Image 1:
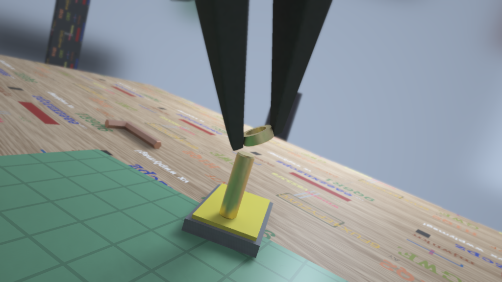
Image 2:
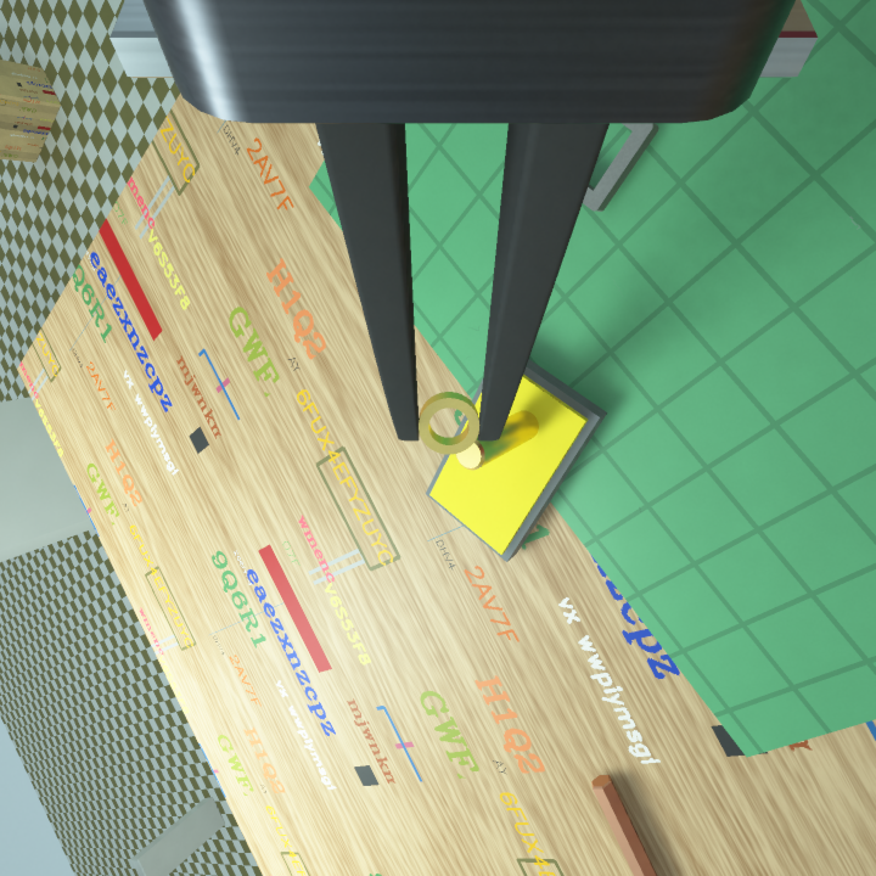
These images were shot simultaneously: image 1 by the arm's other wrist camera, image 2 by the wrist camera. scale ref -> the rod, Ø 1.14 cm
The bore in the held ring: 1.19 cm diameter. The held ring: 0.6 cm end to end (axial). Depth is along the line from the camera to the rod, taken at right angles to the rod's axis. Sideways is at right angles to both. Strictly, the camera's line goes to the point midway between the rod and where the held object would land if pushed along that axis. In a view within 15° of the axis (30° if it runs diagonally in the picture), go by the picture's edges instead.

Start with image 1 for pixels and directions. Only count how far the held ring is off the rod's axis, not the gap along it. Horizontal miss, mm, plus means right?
4.7 mm
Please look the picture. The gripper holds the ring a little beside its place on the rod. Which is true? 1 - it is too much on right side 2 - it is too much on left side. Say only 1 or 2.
1
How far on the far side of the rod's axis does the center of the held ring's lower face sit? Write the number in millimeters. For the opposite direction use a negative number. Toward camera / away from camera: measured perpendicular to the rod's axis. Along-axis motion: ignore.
-14.0
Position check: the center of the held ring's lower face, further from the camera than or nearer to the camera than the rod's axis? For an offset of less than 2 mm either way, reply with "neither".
nearer
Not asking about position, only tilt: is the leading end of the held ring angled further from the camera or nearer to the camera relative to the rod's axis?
further
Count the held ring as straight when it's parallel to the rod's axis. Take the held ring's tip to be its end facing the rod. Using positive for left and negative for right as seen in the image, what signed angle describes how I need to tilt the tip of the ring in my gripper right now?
34°
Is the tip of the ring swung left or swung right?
It's swung right.
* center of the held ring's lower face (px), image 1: [258, 140]
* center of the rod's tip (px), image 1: [246, 153]
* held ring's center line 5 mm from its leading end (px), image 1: [256, 132]
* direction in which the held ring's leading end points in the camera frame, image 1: [0.30, 0.92, 0.24]
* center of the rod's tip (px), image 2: [468, 454]
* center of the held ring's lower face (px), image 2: [448, 419]
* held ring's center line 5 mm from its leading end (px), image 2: [449, 425]
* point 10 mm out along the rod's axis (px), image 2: [451, 462]
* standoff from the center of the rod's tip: 12.7 mm
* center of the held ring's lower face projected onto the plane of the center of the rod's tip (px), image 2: [470, 410]
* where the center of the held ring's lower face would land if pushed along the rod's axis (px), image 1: [252, 161]
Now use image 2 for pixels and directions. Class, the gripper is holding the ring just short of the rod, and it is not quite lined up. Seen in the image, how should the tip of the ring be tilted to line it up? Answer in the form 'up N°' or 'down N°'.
down 22°
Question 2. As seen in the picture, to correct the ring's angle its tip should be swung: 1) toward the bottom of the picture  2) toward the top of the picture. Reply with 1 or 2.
1
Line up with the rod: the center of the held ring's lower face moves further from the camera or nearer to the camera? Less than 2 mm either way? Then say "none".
further
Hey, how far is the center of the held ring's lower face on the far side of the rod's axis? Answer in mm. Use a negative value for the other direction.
-8.0
